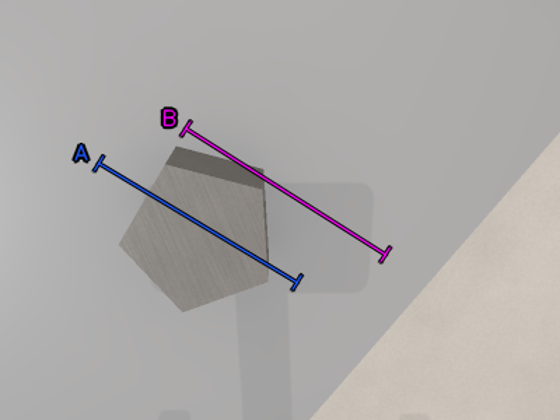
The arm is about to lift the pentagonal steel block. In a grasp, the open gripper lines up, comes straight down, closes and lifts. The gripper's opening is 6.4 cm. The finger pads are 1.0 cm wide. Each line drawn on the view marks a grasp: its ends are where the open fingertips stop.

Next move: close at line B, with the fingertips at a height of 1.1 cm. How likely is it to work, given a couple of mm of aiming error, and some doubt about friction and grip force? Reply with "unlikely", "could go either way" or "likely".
unlikely
